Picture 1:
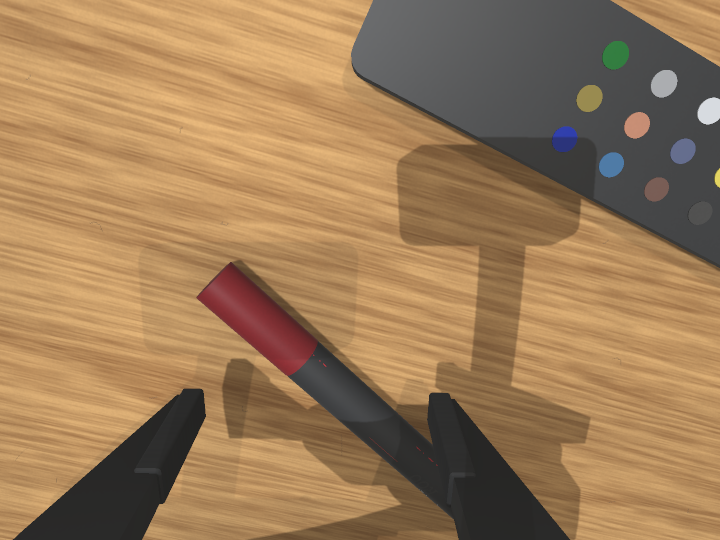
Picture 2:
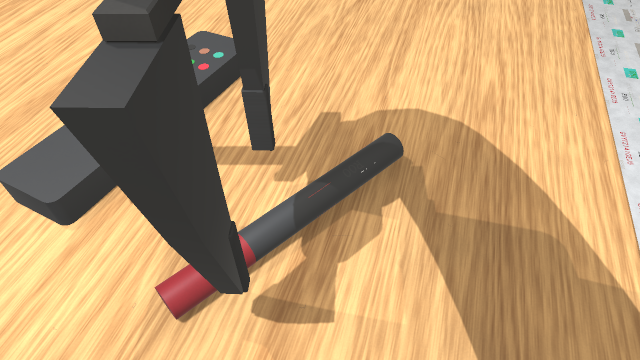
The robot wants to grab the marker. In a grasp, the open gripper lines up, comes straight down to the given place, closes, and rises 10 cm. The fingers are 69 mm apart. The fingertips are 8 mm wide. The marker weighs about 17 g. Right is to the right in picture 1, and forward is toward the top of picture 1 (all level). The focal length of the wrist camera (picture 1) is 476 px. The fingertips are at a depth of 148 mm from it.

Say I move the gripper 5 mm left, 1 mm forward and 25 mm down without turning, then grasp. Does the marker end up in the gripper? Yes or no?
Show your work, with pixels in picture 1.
Open fingertips: (212, 358) and (405, 361)
Their height above the table: 4 mm
Way in: clear.
The fingers overlap it by 12 mm from their tips.
Width at the pads: 32 mm
Once gripped, the pads press on it head-on.
Weight: about 17 g
Center of mass: (360, 408), 26 mm horizontally from the middle of where it's gripped
The pads can hold that.
Answer: Yes

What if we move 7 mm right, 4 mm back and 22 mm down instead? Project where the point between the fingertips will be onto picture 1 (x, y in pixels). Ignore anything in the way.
(342, 376)

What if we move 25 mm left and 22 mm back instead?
(240, 464)
